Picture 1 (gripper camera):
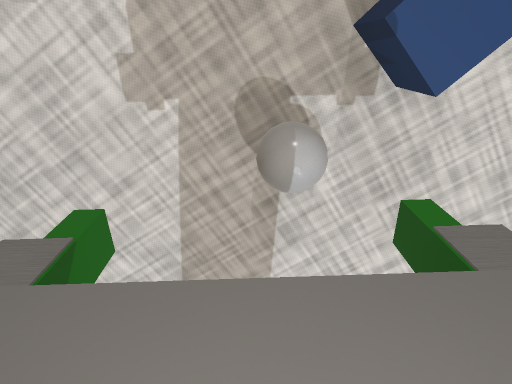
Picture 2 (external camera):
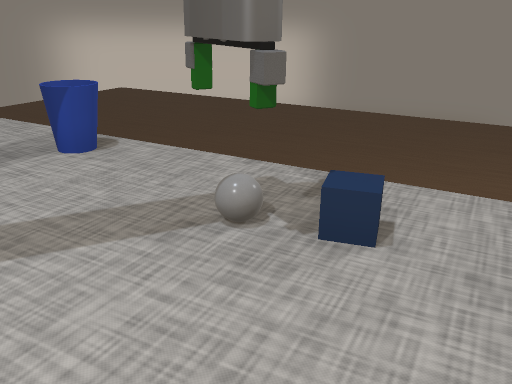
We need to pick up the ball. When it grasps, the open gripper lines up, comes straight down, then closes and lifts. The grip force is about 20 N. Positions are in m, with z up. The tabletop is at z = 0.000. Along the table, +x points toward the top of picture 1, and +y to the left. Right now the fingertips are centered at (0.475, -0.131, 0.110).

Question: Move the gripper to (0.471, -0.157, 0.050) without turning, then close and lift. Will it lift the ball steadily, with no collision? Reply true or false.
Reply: false

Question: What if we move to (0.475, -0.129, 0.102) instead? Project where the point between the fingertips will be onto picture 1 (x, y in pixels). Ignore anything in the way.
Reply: (248, 213)

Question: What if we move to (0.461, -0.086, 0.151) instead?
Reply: (92, 348)
